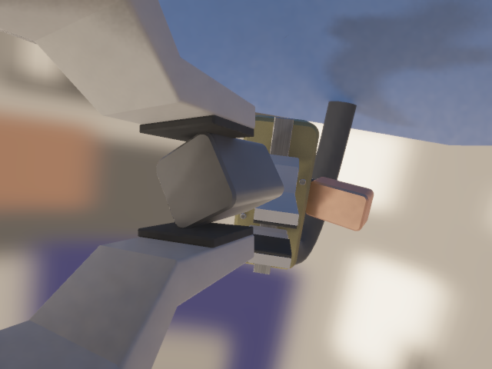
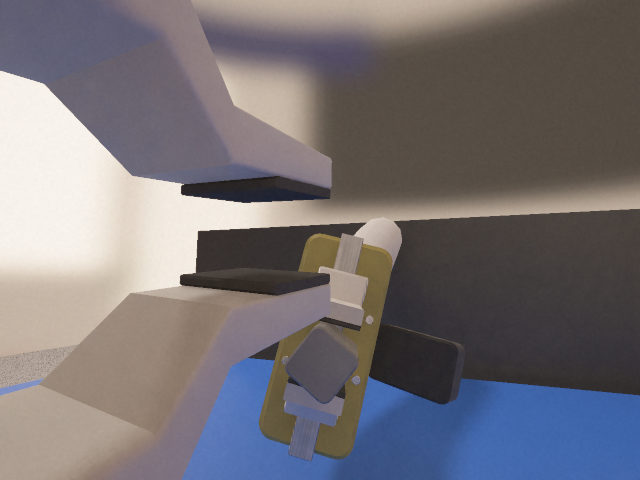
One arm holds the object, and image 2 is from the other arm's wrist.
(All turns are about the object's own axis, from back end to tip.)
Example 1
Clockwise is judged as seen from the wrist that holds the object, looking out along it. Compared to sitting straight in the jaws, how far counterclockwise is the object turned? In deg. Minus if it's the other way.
+25
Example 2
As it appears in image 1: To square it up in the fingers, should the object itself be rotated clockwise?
Yes
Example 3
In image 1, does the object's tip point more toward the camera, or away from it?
Away
